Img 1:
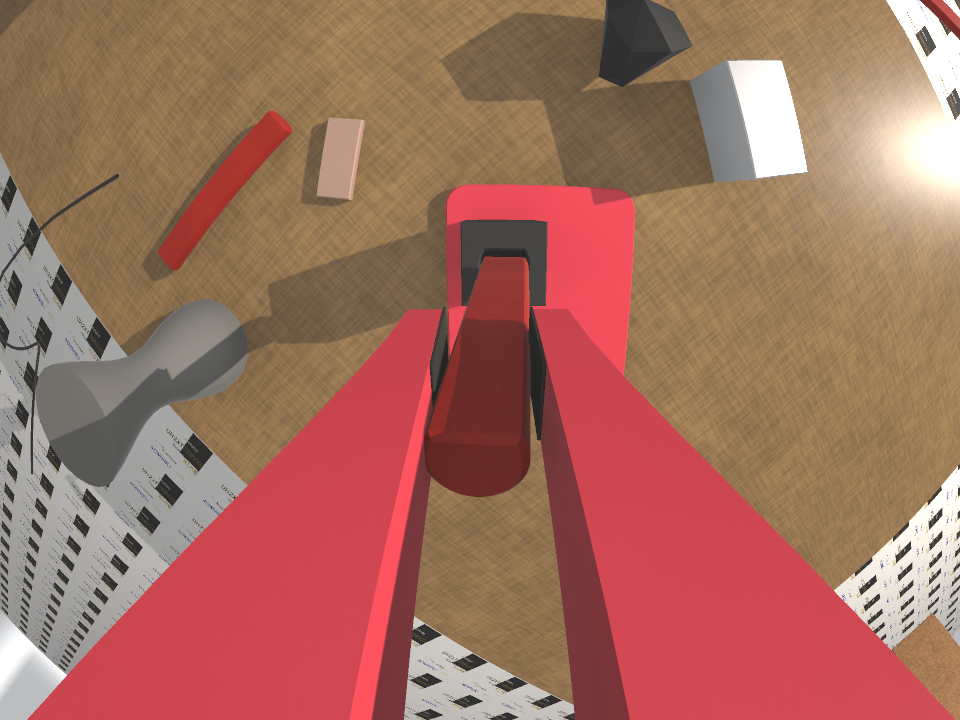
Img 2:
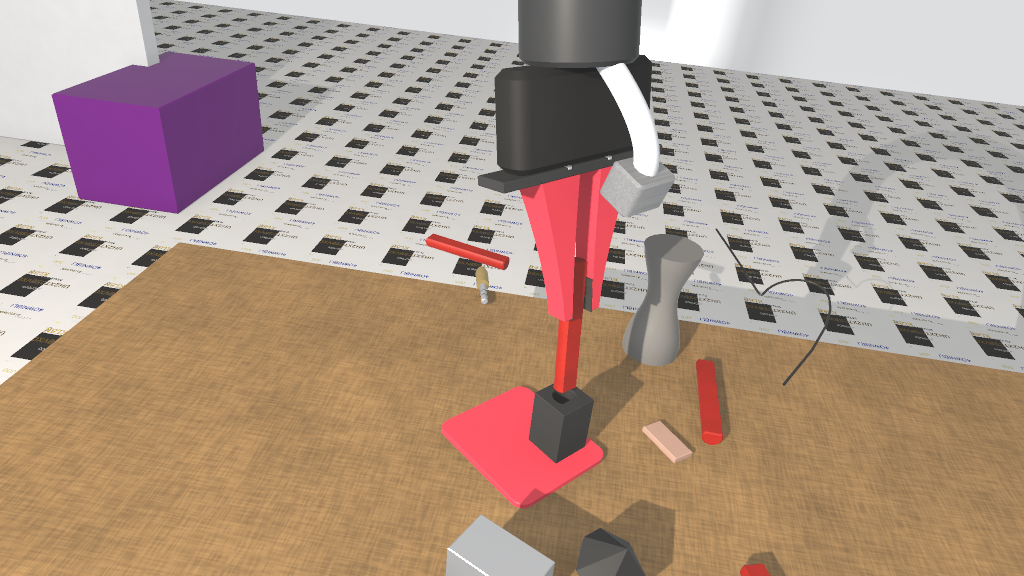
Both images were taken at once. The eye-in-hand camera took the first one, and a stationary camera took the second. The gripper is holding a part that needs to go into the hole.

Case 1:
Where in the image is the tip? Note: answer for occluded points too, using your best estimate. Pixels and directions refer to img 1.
(504, 269)
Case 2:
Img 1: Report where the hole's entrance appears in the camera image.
(504, 264)
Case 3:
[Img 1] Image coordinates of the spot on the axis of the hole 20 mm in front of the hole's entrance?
(506, 271)
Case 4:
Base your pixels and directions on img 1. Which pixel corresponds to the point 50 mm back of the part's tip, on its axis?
(495, 331)
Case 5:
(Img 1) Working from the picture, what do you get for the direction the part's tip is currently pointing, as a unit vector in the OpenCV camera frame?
[0.08, -0.47, 0.88]
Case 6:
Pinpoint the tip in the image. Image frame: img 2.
(564, 388)
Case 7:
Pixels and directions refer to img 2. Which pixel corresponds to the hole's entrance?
(564, 396)
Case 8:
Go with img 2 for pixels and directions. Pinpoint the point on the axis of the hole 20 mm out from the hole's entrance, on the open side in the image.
(568, 373)
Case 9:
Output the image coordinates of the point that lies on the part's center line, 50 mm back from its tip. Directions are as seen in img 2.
(570, 323)
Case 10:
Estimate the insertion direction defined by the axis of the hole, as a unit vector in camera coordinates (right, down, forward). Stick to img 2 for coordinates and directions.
[-0.09, 0.85, 0.52]
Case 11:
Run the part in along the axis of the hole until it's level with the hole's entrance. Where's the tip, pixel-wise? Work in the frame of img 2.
(563, 395)
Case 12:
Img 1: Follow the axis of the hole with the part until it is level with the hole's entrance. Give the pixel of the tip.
(504, 267)
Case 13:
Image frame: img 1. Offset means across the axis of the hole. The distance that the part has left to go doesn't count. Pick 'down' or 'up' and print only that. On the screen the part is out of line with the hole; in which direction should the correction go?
up
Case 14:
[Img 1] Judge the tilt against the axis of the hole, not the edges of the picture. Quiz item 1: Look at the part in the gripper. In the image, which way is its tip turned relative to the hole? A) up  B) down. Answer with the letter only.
A
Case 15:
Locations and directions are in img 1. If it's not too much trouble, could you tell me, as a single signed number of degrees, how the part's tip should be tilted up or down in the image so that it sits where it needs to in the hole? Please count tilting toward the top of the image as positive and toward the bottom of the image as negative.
-9°
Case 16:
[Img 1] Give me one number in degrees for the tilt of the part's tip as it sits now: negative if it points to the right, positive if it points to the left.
-5°
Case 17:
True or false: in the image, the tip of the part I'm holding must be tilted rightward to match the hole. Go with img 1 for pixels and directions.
False
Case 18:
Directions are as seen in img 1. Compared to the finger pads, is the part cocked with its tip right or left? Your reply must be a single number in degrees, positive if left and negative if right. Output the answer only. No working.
-5
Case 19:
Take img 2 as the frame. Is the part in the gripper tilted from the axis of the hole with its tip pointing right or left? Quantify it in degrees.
Right, 4 degrees
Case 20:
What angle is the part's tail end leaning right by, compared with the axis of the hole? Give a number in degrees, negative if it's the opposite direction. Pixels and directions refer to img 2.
-4
